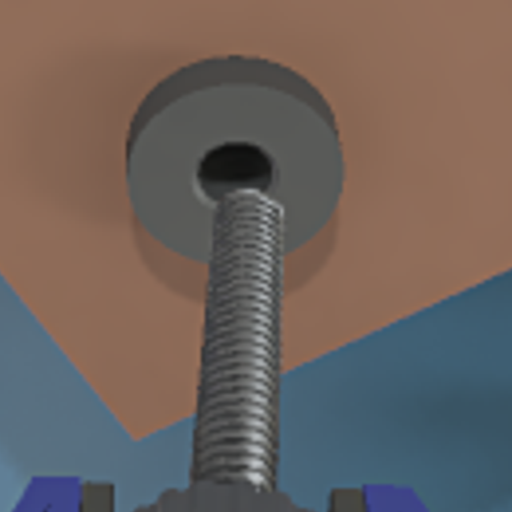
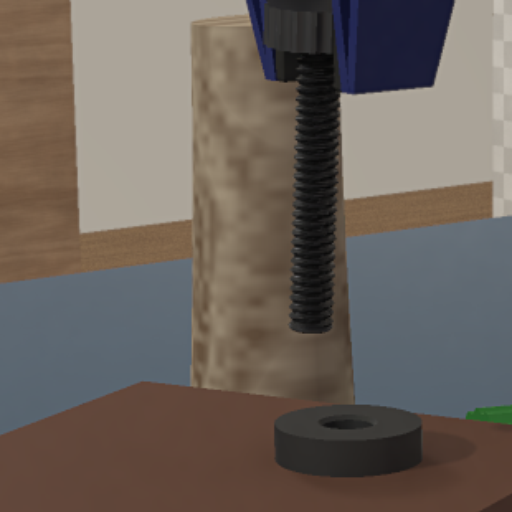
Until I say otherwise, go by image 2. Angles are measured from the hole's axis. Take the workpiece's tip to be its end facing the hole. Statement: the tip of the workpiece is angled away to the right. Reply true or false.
false
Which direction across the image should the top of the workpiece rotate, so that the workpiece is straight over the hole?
Left
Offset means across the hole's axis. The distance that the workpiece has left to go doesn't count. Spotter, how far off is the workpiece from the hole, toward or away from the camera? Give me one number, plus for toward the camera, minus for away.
+2 mm
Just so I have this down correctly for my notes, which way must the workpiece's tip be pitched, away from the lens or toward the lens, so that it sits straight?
Toward
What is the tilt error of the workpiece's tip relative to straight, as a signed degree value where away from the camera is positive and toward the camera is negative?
+4.6°
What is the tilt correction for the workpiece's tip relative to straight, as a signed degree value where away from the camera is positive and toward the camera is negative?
-4.6°
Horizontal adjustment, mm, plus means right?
5 mm
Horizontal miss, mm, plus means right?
-5 mm
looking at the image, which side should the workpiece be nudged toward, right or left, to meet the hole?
right
